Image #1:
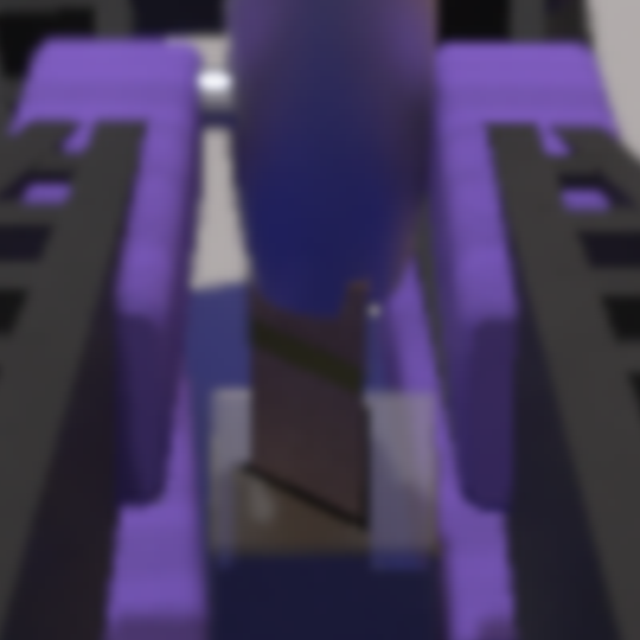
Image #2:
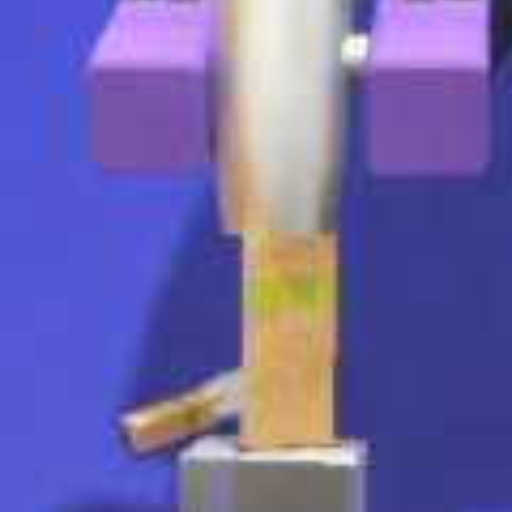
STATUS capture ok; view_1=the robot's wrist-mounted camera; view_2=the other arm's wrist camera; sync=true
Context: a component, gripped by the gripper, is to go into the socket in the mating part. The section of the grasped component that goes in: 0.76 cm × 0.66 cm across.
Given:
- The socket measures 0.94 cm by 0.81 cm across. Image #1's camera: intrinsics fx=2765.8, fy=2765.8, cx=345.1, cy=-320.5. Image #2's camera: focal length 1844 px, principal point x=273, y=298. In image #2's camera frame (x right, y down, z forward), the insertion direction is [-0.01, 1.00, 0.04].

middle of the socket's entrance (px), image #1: x=324, y=467
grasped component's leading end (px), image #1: x=324, y=466
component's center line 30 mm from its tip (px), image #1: x=330, y=93
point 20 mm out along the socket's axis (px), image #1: x=328, y=229
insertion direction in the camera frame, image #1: [-0.01, 0.81, 0.58]
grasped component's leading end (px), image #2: x=276, y=443
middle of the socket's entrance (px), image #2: x=276, y=445
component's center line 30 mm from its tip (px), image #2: x=280, y=54
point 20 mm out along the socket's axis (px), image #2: x=279, y=187
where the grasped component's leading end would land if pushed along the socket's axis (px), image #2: x=276, y=445
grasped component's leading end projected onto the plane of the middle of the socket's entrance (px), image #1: x=324, y=467

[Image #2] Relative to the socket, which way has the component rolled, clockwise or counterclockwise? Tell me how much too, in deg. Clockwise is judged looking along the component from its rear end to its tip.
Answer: 0 degrees

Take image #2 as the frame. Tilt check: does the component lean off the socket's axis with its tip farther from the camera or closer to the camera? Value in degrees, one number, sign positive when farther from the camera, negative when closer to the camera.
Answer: 0

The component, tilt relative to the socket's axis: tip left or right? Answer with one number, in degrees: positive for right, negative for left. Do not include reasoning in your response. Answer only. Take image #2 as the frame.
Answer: 0

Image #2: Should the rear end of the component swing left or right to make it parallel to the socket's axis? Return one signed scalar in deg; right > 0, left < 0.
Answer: 0
